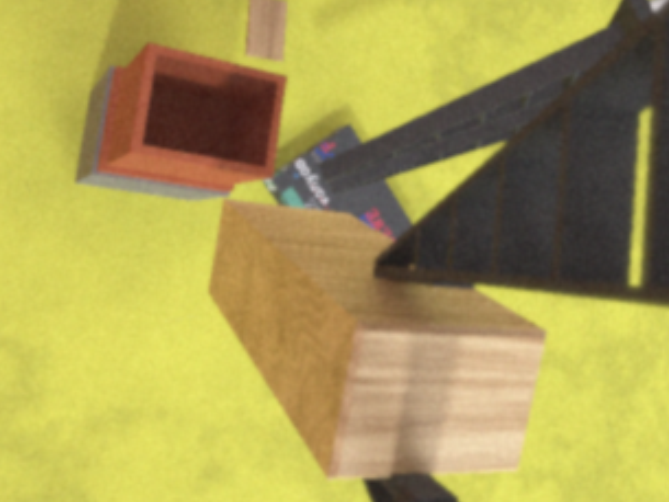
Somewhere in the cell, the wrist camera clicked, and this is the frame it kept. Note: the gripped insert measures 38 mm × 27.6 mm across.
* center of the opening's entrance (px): (212, 112)
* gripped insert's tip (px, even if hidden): (279, 250)
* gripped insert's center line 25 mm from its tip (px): (303, 272)
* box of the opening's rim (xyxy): [141, 53, 278, 167]
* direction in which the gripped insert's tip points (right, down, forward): [-0.45, -0.18, 0.88]
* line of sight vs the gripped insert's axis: 20.6°
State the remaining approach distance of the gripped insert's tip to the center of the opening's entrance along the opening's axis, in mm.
Can't tell exactly at this size: about 16 to 44 mm. A closer look would help.
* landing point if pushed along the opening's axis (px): (248, 248)
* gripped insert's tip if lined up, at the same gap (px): (239, 98)
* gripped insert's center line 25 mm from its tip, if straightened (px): (308, 252)
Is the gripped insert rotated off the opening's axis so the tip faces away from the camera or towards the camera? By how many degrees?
5.5° away
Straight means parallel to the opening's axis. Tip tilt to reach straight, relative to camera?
5.5° toward the camera.
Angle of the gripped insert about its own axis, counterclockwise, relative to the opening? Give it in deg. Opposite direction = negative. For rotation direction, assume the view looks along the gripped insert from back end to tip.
2.1
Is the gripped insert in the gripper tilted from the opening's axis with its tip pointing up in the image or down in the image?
up
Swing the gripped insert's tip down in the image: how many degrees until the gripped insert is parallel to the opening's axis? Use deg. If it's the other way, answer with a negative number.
11.4
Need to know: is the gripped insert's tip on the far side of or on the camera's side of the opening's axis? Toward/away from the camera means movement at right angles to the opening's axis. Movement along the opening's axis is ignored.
far side
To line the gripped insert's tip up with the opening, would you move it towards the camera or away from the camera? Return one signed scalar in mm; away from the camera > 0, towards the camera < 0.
-2.1
